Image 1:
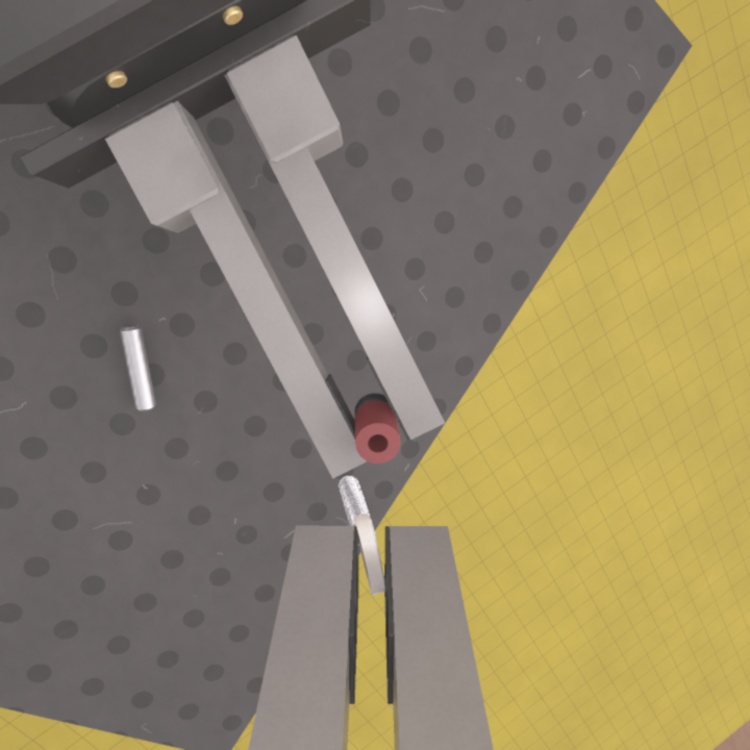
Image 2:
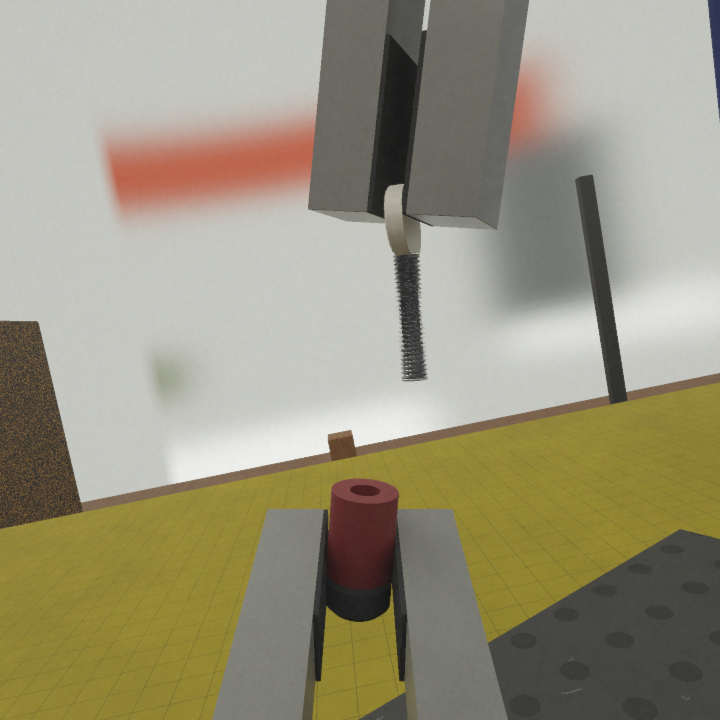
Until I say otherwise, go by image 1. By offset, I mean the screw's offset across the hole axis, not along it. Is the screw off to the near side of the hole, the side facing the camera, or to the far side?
near
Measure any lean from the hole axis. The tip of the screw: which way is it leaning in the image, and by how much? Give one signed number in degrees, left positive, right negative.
9.1°
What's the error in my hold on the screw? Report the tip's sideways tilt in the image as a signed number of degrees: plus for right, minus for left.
-9.1°
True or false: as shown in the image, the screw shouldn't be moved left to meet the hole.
True
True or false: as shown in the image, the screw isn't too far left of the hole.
False
